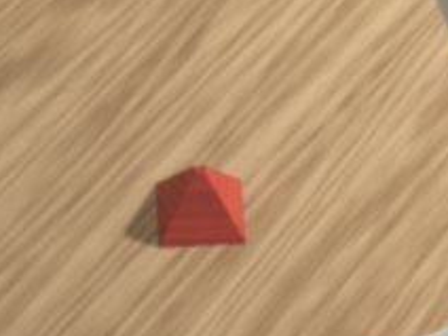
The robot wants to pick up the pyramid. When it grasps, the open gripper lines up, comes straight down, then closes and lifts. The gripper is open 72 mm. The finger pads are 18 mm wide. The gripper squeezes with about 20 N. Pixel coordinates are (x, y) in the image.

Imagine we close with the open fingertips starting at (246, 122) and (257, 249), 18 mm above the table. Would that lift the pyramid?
No
